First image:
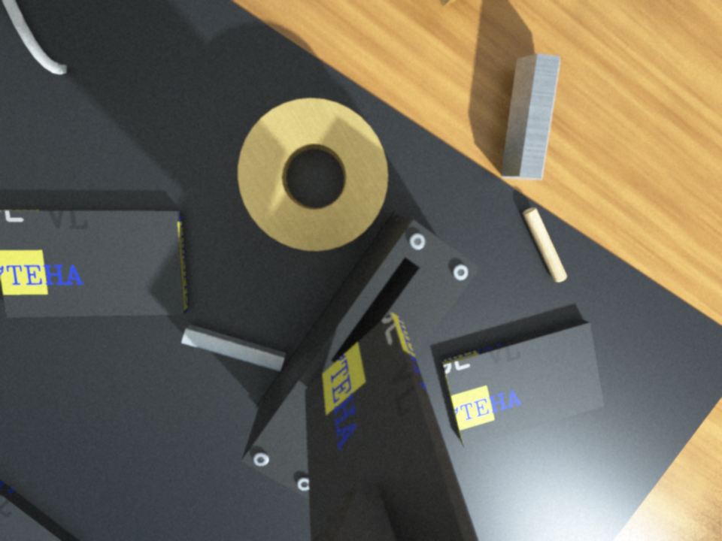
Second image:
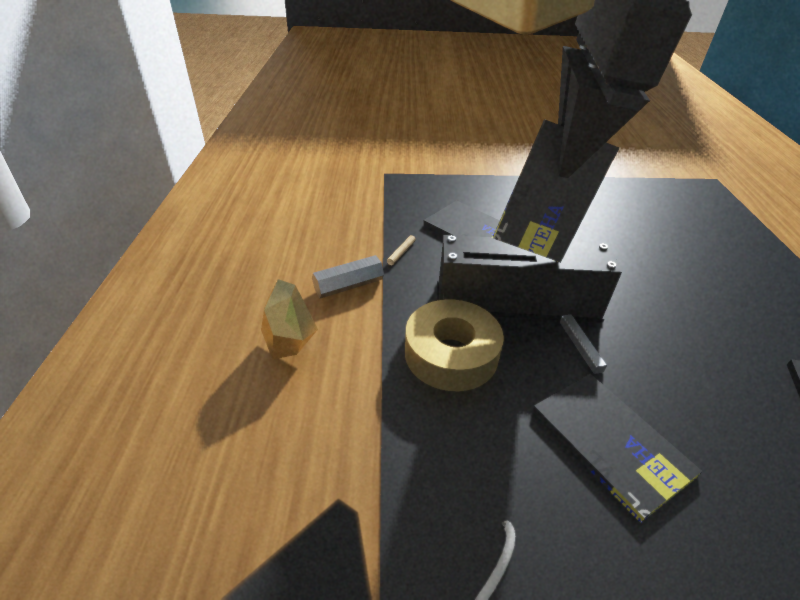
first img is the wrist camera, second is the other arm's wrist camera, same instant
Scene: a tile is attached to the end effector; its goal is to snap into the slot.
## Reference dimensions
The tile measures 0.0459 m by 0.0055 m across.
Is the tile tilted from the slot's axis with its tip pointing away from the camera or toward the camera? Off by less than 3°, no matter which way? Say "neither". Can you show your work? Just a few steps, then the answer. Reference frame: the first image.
Tip at (351, 355)
30 mm back along its center line: (363, 428)
If it were straight, that would be at (357, 395)
The difference has a component of 37.8 px away from the camera
At about 3.15 px/mm, that's 37.8 / 3.15 = 12.0 mm
Its back end leans asin(12.0 / 30) = 24° that way, so its tip points toward the camera
So: toward
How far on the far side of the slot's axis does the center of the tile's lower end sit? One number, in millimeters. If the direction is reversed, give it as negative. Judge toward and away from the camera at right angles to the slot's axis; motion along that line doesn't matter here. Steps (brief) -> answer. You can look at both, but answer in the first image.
The first image: tip at (351, 355), slot at (374, 314)
The second image: tip at (526, 249), slot at (499, 256)
Let g be the gap along the axis, d the offset away from the first image's camera, and s the offset to the right in the first image
s ≈ -11.9 mm
In the first image it looks 10.5 mm out along the axis: 0.3 g + 0.95 d + 0.12 s = 10.5
In the second image it looks 7.5 mm out along the axis: 0.81 g + 0.51 d + 0.28 s = 7.5
Solving: g = 6.8 mm, d = 10.4 mm
So: 10.4
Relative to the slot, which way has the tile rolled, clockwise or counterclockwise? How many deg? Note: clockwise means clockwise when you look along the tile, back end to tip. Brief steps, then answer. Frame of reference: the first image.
Across its tip, its midline runs from (310, 392) to (396, 315)
Matched to the slot, that would run from (314, 394) to (392, 312)
So it's rolled about 5° clockwise
So: 5° clockwise
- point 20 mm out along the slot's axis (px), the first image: (381, 331)
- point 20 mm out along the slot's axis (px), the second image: (505, 231)
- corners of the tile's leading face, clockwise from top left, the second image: (492, 236), (558, 260), (560, 263), (493, 238)
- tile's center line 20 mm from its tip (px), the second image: (540, 220)
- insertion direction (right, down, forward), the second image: [-0.03, 0.75, 0.67]
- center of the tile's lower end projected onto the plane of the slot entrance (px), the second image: (524, 258)
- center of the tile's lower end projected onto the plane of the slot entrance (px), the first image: (350, 348)
